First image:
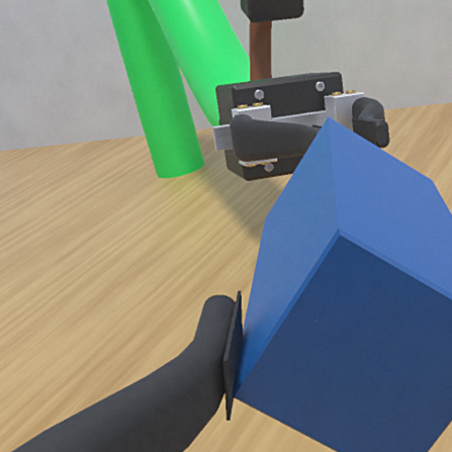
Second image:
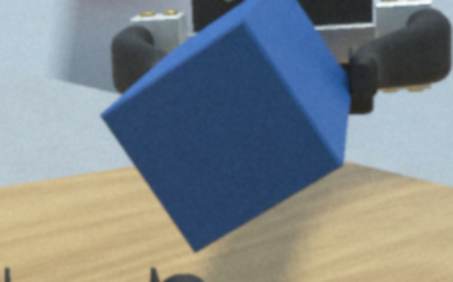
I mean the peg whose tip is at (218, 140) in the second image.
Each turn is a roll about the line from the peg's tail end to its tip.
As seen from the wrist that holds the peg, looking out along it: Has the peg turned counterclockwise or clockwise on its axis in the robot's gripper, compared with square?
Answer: Clockwise

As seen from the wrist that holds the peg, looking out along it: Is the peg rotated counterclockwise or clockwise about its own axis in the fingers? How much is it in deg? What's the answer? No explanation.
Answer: 31 degrees clockwise

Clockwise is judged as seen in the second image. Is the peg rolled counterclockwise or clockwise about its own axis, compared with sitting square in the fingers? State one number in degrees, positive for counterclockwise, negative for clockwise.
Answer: 31
